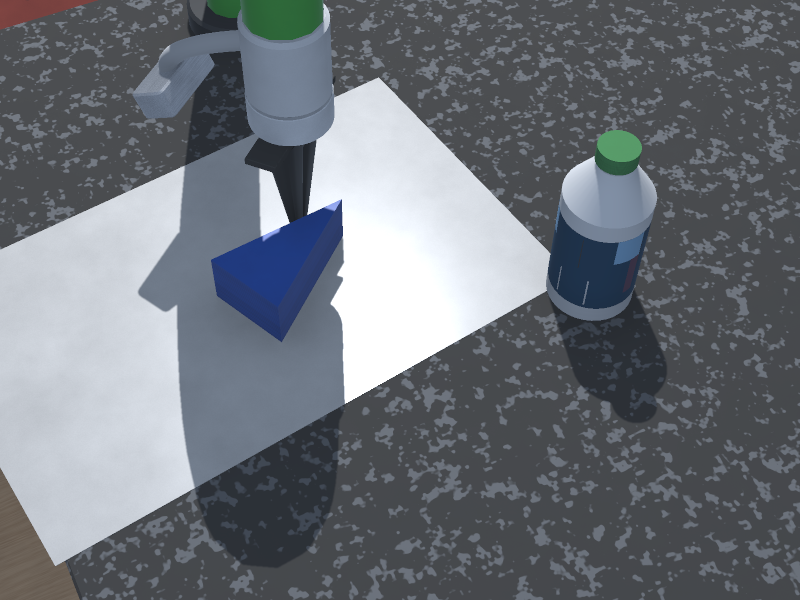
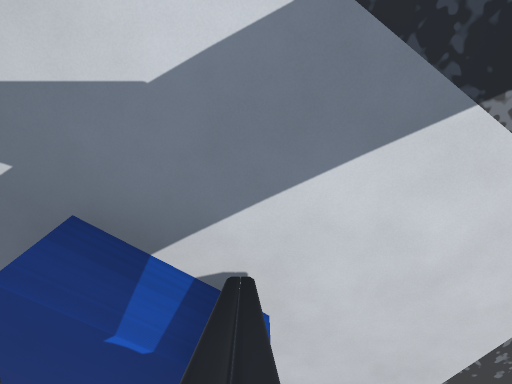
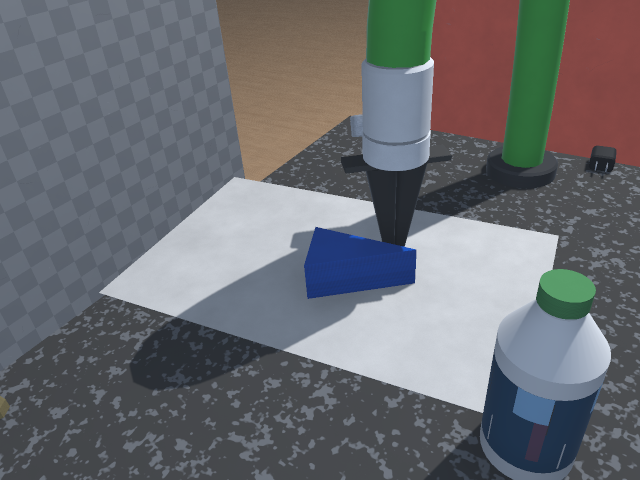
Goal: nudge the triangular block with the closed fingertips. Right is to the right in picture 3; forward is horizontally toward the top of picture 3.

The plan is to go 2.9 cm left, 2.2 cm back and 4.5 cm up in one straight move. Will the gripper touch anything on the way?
Yes
